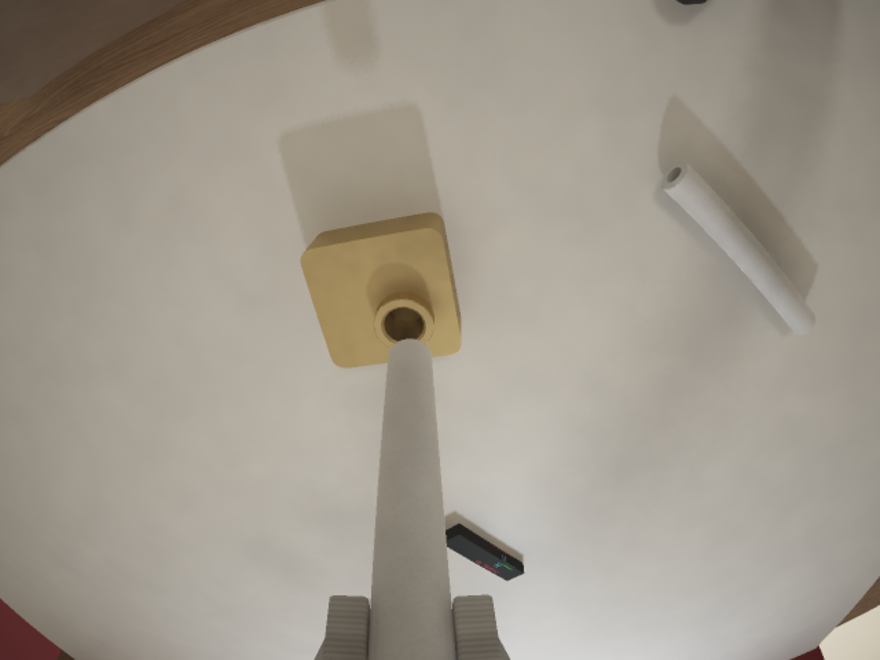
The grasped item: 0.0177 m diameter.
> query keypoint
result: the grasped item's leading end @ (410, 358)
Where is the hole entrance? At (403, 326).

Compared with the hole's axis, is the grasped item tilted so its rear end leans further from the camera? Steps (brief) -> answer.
Tip at (410, 358)
50 mm back along its center line: (409, 436)
If it were straight, that would be at (397, 443)
The difference has a component of 8.6 px nearer to the camera
At about 2.29 px/mm, that's 8.6 / 2.29 = 3.8 mm
Its rear end leans asin(3.8 / 50) = 4° that way, so its tip points further from the camera
=> no
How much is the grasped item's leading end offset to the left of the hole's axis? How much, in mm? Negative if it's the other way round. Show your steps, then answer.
Tip at (410, 358), hole at (403, 326)
Gap along the axis ≈ 25.1 mm
Pushed straight in, it lands at (414, 327)
Its miss has a component of 11.4 px to the right
Scale that way ≈ 2.23 px/mm
Offset = 11.4 / 2.23 = 5.1 mm
=> -5.1
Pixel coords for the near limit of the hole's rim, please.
(406, 309)
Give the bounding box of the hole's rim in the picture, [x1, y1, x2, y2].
[383, 308, 423, 343]
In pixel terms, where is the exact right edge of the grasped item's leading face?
(431, 361)
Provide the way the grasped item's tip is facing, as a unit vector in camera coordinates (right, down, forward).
[-0.05, -0.44, 0.90]
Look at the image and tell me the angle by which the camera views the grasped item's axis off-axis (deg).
29°
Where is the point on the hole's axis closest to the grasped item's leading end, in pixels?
(397, 357)
